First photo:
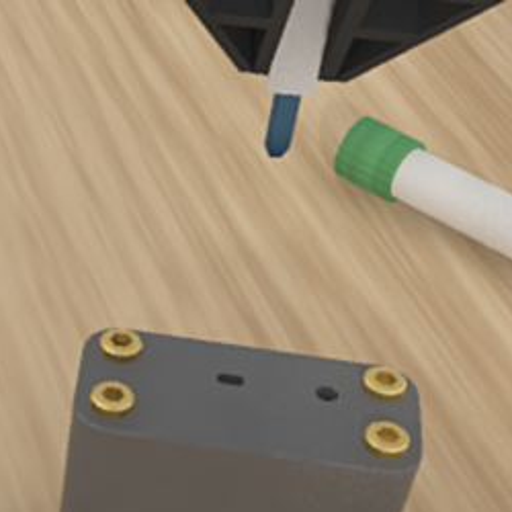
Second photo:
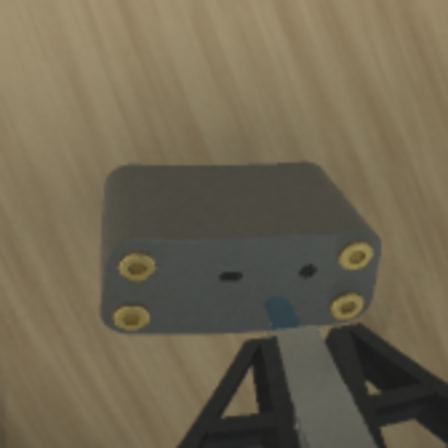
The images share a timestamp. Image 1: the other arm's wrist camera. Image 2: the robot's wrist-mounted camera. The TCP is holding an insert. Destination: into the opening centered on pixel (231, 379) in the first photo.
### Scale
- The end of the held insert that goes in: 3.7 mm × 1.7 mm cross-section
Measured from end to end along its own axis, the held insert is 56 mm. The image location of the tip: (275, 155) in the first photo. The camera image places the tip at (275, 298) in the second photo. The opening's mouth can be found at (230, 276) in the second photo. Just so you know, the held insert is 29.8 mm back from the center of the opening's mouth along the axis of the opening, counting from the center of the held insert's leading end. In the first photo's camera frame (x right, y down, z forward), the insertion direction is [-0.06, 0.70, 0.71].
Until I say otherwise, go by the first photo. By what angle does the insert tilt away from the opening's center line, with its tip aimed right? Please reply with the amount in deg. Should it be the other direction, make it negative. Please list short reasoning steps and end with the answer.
Tip at (275, 155)
20 mm back along its center line: (302, 23)
If it were straight, that would be at (304, 21)
The difference has a component of 1.4 px left
At about 7.9 px/mm, that's 1.4 / 7.9 = 0.2 mm
Its rear end leans asin(0.2 / 20) = 1° that way, so its tip points right
So: +1

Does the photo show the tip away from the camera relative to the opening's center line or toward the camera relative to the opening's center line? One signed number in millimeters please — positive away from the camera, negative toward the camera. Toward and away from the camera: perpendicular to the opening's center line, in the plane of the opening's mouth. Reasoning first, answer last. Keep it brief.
The first photo: tip at (275, 155), opening at (231, 379)
The second photo: tip at (275, 298), opening at (230, 276)
Let g be the gap along the axis, d the offset away from the first photo's camera, and s the offset to the right in the first photo
s ≈ -0.8 mm
In the first photo it looks 31.2 mm out along the axis: 0.76 g + 0.64 d = 31.2
In the second photo it looks 5.6 mm out along the axis: 0.53 g - 0.77 d + 0.36 s = 5.6
Solving: g = 30.1 mm, d = 13.0 mm
So: +13.0

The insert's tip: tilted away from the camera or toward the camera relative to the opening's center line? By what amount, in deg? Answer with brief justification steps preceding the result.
If it were straight, the insert would be seen about 58° from end-on
It's seen about 57° from end-on
Its rear end leans 58 - 57 = 1° toward the camera, so its tip points away from the camera
So: Away, 1°
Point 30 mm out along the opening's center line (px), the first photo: (269, 208)
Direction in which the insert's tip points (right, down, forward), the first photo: [-0.05, 0.68, 0.73]
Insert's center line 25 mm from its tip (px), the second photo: (316, 397)
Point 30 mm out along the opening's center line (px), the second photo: (261, 364)
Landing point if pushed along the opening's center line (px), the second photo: (240, 218)
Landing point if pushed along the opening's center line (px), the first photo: (237, 324)

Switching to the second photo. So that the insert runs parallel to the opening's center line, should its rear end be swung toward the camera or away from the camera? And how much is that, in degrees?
Toward, 1°

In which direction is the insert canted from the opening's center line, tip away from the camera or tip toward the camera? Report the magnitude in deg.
Toward, 1°

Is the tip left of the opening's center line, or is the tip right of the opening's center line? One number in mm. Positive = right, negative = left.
+5.2
